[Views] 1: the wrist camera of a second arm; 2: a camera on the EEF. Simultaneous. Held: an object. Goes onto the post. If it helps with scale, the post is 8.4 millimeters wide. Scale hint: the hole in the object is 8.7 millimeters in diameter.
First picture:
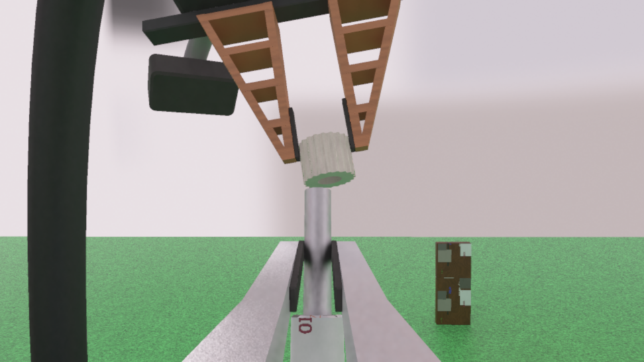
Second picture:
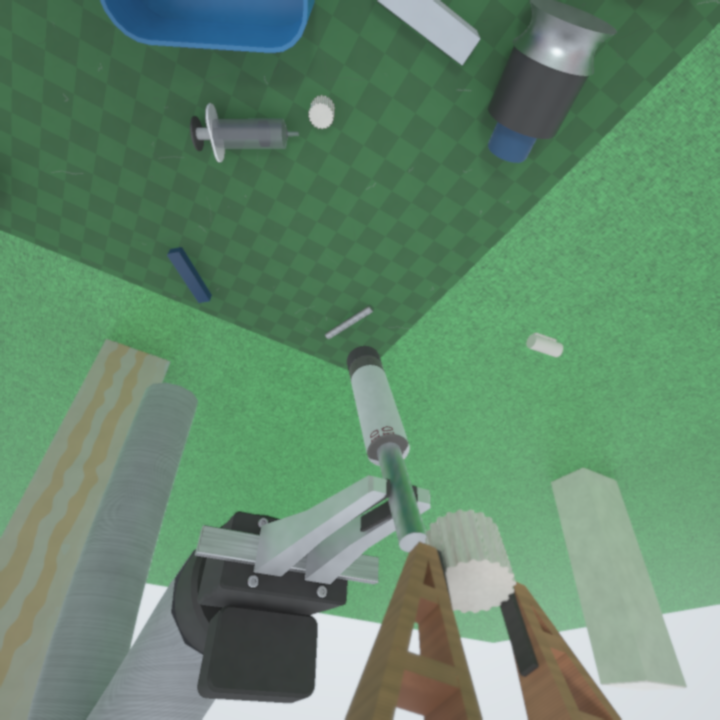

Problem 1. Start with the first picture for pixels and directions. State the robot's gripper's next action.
Swing the object's rear end 8.5° to the right, pivoting on its leading end. Move the object 4.0 mm to the left and 14.6 mm nearer to the camera. Then push it straight on.
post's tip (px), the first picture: (317, 190)
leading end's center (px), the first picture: (329, 180)
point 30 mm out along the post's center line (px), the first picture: (318, 106)
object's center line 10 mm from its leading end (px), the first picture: (325, 154)
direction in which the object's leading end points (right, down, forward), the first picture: [0.15, 0.94, -0.30]
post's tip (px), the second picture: (413, 542)
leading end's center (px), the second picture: (461, 536)
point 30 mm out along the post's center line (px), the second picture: (444, 653)
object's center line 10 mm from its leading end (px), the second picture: (469, 569)
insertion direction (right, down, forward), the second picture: [-0.13, -0.52, 0.84]
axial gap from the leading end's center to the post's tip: 8.0 mm
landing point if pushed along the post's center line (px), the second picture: (452, 511)
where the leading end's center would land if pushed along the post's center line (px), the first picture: (329, 201)
